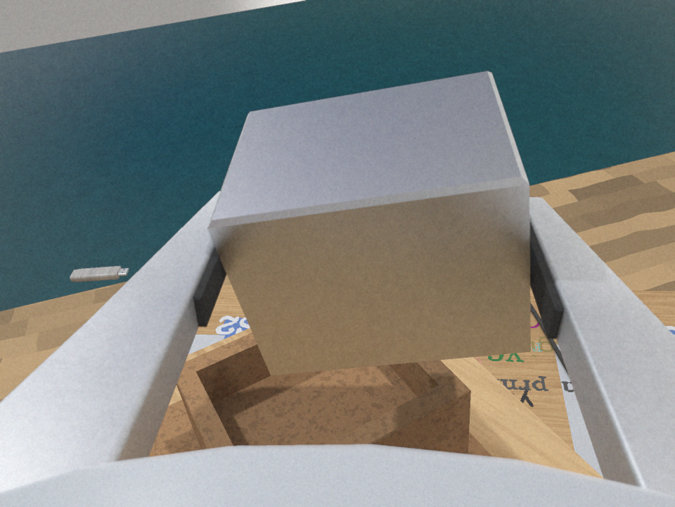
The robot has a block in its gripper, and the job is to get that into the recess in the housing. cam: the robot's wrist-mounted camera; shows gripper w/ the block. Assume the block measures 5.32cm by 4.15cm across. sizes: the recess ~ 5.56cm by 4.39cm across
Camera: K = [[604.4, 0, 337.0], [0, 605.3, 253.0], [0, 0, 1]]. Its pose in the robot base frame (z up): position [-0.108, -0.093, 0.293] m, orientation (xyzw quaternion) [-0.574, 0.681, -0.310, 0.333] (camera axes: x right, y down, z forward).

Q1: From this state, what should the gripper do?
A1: Tilt the block's upper end 6.4 degrees to the right and 3.0 degrees further from the camera, pivoting on its leading end. Twist it 32.9 degrees anticlockwise, as seen from its upper end. Shift the block 23.3 mm to the left and 13.0 mm further from the camera. Then guide it straight in.
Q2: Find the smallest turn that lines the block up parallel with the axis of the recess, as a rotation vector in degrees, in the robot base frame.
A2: [7, 3, 0]
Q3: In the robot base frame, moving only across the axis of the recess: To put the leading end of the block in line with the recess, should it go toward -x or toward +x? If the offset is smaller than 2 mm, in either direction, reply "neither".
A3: +x
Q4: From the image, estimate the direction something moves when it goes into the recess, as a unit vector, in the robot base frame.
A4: [0.00, 0.00, -1.00]
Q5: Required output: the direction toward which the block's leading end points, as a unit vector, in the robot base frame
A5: [0.05, -0.11, -0.99]
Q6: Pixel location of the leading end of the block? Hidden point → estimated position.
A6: (394, 296)
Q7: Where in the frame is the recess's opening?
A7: (312, 377)
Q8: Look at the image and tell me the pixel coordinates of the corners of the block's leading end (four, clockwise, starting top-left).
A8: (296, 254), (495, 229), (524, 351), (277, 374)
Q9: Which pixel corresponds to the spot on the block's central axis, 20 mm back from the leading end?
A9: (380, 228)
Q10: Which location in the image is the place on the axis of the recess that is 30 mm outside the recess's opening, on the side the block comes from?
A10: (298, 297)
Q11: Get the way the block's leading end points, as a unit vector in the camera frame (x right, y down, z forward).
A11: [0.20, 0.75, 0.62]
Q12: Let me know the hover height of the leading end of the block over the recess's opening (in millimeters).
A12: 37.7
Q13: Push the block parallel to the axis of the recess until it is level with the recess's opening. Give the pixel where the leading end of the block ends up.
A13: (400, 404)
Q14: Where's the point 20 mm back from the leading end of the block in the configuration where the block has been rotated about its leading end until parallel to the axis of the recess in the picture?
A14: (390, 224)
